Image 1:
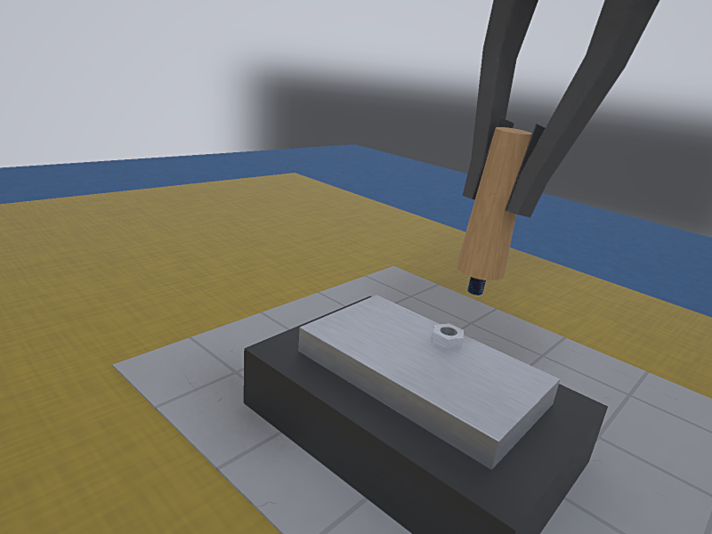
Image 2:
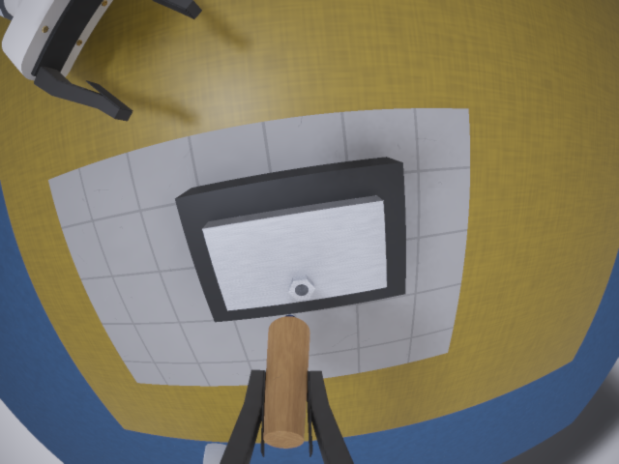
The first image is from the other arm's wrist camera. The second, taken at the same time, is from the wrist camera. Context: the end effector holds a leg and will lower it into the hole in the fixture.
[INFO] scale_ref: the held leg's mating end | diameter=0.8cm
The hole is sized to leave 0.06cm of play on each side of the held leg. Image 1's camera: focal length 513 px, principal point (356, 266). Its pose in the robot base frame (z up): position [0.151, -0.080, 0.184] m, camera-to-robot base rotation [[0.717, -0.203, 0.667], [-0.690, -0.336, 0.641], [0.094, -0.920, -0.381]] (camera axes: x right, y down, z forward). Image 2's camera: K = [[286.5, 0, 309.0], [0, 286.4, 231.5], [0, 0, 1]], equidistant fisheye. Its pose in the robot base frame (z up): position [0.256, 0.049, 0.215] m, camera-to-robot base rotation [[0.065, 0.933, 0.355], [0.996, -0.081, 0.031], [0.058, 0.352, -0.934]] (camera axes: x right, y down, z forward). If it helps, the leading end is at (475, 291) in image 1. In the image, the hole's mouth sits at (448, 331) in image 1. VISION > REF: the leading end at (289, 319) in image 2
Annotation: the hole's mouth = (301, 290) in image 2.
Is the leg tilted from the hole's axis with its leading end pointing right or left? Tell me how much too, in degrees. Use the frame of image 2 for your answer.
right, 2 deg

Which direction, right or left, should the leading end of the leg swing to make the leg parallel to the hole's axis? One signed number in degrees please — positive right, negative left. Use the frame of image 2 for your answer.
-2

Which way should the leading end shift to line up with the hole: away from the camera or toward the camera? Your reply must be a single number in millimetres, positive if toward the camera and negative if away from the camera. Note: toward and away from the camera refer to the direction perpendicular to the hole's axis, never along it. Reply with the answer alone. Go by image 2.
+4.6

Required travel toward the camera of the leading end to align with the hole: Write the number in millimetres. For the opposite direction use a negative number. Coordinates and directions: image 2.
+4.6

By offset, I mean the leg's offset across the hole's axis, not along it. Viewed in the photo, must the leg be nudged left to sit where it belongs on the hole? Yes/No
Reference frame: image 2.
No

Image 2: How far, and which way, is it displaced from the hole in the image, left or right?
7.9 mm left

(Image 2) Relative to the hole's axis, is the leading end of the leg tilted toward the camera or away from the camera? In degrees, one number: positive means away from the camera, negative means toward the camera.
0

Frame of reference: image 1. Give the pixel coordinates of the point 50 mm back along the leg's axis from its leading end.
(498, 194)

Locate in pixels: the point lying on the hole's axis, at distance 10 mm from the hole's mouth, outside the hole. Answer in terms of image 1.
(451, 314)

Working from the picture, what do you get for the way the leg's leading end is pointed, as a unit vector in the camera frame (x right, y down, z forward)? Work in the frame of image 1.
[-0.12, 0.91, 0.41]

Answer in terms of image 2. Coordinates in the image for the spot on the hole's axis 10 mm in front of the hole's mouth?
(302, 298)

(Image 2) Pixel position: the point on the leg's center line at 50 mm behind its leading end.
(286, 385)

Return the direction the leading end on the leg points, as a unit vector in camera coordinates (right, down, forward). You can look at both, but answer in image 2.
[-0.02, -0.35, 0.94]

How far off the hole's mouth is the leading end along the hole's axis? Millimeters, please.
25.0 mm

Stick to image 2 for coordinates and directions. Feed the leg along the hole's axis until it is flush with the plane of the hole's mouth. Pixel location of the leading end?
(289, 296)

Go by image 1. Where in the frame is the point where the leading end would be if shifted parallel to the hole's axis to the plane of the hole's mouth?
(466, 335)
